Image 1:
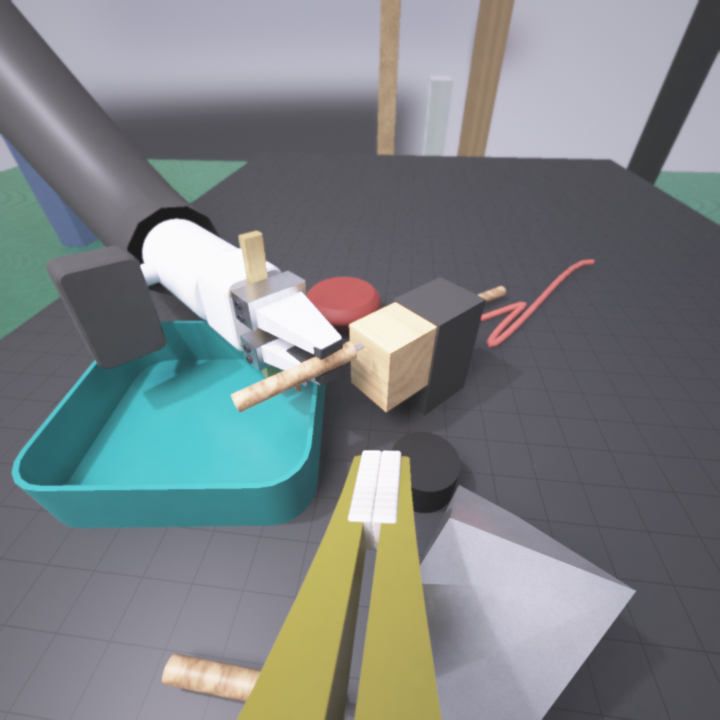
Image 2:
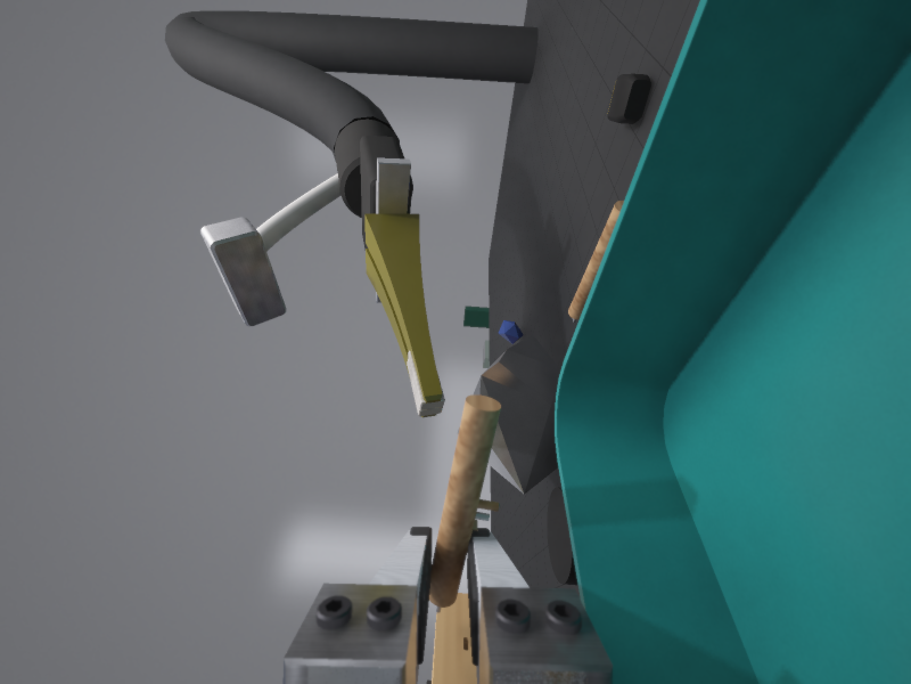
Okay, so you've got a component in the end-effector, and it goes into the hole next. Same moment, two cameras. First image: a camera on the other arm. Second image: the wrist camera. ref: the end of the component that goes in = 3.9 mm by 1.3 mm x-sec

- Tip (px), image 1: (361, 345)
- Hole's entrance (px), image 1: (365, 348)
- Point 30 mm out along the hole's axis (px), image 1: (320, 372)
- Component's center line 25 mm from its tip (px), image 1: (319, 365)
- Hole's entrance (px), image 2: (466, 643)
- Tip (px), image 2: (438, 606)
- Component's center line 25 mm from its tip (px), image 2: (453, 540)
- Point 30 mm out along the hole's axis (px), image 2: (473, 546)
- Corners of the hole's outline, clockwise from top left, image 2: (463, 637), (468, 637), (469, 650), (463, 650)
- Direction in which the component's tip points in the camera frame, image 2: [-0.18, 0.95, 0.26]
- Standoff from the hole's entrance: 6.5 mm
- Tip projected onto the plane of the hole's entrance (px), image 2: (437, 626)
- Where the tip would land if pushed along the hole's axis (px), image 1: (371, 340)

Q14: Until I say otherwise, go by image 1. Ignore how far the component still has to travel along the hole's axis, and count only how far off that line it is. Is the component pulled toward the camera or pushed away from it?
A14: pulled

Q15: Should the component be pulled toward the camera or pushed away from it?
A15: pushed

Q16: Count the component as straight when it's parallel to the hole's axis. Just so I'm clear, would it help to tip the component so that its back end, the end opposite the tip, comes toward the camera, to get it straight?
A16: Yes

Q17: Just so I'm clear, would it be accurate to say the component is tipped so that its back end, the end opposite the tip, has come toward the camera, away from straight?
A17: No

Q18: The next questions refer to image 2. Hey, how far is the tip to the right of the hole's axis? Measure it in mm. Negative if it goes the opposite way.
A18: -9.0

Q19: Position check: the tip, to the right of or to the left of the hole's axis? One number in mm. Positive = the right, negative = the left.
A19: -9.0
